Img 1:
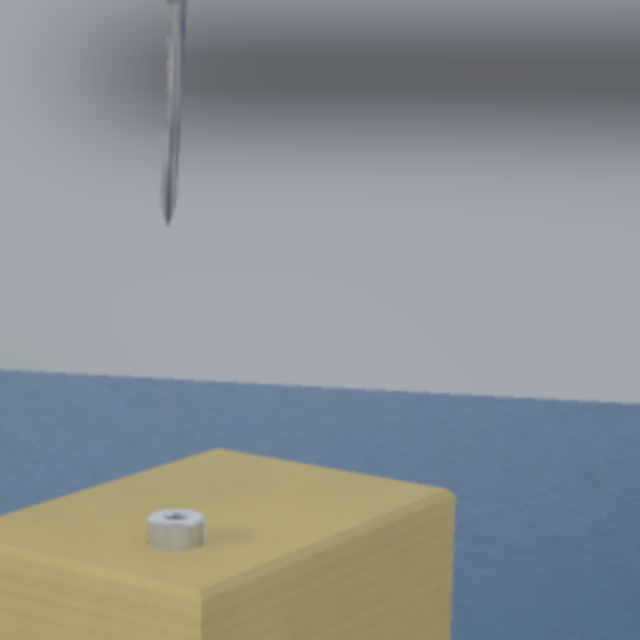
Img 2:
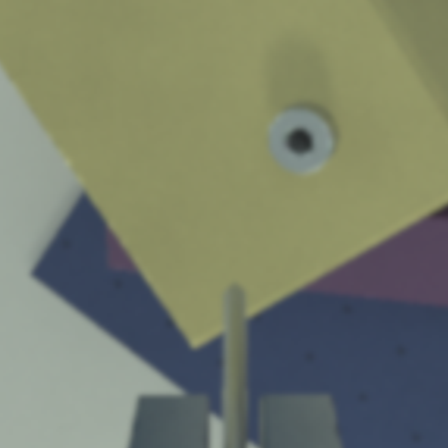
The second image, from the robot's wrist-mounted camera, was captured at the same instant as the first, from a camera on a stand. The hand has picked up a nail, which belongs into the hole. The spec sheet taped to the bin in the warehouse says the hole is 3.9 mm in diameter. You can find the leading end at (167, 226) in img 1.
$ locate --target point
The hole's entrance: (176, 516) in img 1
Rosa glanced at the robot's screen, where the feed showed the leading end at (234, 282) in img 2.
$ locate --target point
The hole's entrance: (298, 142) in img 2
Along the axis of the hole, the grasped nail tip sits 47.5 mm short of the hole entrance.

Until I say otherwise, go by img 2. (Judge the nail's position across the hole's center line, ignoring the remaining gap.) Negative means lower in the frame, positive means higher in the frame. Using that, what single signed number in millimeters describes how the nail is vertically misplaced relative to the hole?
-2.8 mm
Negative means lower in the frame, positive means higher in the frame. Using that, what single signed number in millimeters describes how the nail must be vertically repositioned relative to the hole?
+2.8 mm
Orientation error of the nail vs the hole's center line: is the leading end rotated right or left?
Left
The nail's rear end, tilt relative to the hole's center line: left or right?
Right
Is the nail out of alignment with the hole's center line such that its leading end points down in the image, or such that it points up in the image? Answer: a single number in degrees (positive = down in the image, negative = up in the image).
-1.7
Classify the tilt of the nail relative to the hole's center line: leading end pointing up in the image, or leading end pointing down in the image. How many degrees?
Up, 1.7°
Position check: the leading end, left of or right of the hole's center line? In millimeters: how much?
Right, 5.7 mm
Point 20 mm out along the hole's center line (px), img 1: (175, 395)
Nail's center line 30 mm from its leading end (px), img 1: (177, 30)
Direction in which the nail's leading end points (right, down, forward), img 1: [-0.07, 0.83, 0.56]
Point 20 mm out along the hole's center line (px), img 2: (256, 184)
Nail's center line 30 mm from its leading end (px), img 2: (234, 400)
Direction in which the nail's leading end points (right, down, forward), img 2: [0.00, -0.43, 0.90]
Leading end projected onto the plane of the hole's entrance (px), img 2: (338, 165)
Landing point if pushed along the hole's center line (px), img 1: (169, 527)
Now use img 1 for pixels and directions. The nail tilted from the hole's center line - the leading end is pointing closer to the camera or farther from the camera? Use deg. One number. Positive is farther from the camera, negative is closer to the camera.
17.4
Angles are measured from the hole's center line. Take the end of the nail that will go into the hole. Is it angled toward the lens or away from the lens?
Away from the lens
